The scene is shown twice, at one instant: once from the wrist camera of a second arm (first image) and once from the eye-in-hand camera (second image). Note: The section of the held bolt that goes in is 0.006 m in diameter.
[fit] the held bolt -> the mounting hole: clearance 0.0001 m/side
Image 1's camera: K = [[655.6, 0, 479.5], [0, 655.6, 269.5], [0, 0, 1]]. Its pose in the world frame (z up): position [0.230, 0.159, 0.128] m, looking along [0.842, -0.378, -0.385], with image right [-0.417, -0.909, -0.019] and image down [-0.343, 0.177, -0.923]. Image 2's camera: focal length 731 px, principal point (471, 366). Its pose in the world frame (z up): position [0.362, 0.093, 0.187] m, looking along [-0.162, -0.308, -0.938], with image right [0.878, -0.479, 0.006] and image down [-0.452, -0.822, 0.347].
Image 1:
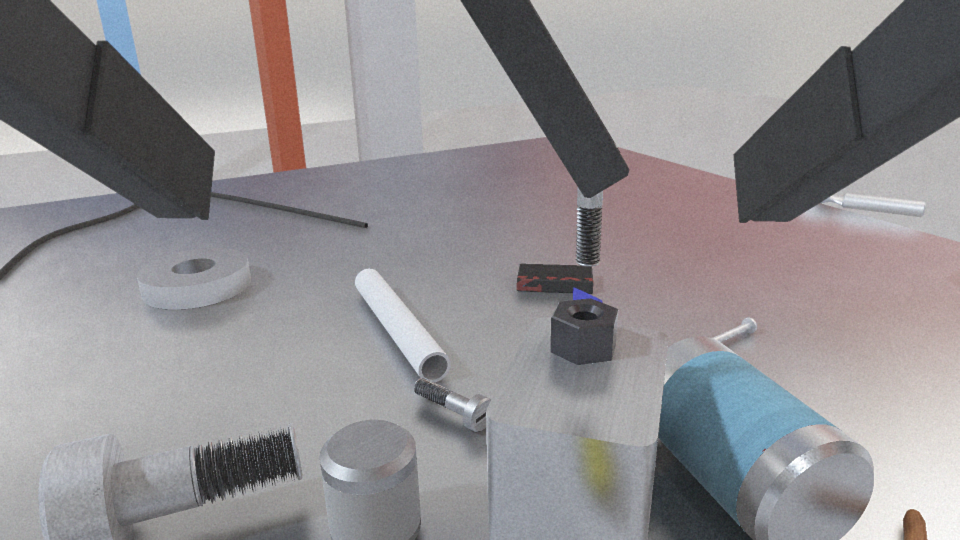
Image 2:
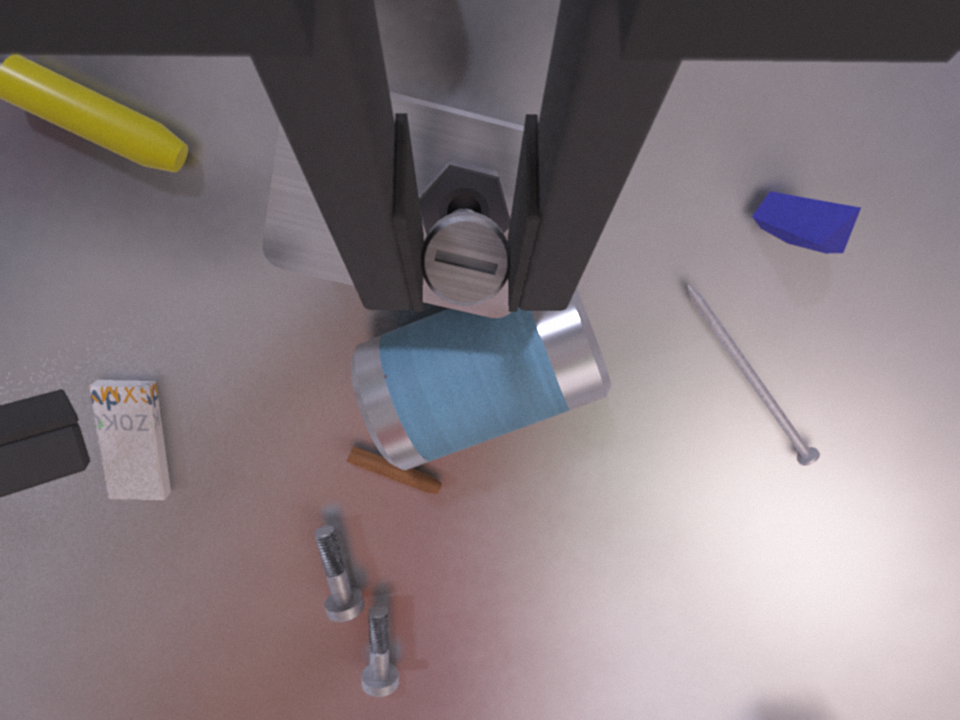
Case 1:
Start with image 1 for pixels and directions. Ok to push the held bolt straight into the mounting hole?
Yes. It's lined up and straight, so guide it straight in.
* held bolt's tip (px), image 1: (587, 262)
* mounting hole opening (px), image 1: (585, 311)
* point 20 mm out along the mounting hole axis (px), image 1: (588, 235)
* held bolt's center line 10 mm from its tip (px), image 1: (589, 222)
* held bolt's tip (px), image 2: (463, 226)
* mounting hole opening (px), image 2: (464, 213)
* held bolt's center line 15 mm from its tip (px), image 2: (465, 243)
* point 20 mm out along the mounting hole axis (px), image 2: (463, 233)
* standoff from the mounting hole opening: 13 mm
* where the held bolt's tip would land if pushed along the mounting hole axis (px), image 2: (464, 214)
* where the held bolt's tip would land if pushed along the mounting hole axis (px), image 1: (585, 311)
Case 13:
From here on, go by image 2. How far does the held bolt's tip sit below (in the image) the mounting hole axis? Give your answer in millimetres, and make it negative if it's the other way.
0
